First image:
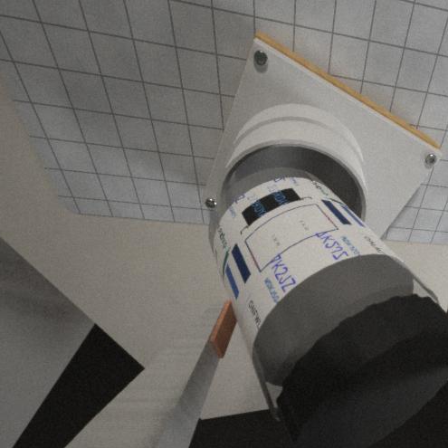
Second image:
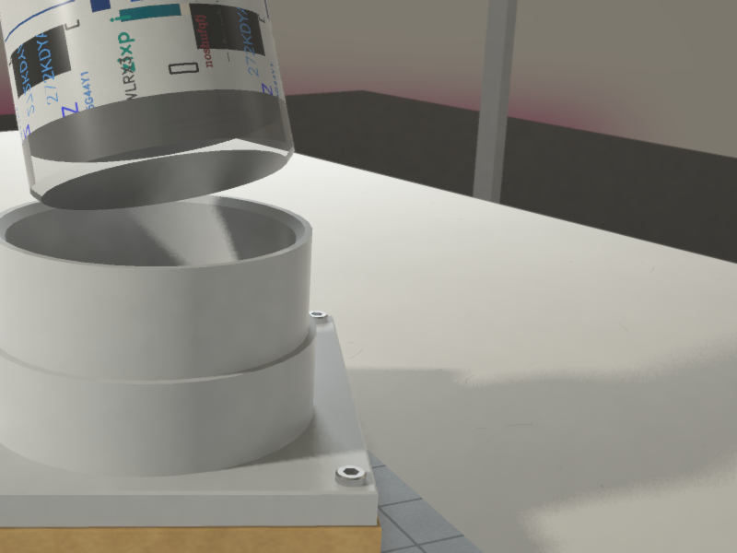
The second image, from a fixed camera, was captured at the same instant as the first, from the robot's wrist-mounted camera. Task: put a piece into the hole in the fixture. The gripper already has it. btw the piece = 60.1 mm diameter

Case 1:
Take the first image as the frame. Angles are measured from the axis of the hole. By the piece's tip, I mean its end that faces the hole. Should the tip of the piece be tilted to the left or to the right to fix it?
The tip should be tilted to the right.
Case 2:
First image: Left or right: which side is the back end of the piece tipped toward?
Right
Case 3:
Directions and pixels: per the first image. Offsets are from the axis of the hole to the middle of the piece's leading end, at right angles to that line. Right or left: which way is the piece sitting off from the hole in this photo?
left
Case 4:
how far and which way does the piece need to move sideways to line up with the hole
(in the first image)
8 mm right
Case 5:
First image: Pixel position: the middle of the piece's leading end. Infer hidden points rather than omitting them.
(276, 226)
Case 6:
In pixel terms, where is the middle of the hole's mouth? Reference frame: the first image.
(295, 213)
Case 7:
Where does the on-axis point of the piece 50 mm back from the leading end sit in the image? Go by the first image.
(321, 295)
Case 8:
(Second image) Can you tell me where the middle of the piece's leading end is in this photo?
(166, 182)
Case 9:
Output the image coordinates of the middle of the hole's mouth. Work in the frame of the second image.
(153, 224)
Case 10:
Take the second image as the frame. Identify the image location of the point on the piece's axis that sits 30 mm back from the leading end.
(143, 54)
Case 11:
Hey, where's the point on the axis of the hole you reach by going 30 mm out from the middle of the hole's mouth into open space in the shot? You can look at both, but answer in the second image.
(154, 97)
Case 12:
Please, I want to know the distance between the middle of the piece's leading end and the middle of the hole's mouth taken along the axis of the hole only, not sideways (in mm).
12 mm
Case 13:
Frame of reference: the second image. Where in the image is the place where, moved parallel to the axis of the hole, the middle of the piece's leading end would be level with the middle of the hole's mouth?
(166, 232)
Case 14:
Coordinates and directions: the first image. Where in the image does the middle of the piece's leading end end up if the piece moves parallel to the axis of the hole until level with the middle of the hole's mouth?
(279, 212)
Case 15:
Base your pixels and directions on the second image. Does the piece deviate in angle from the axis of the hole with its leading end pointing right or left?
right
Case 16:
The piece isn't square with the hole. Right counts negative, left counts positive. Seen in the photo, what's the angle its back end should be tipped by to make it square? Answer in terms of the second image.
-10°
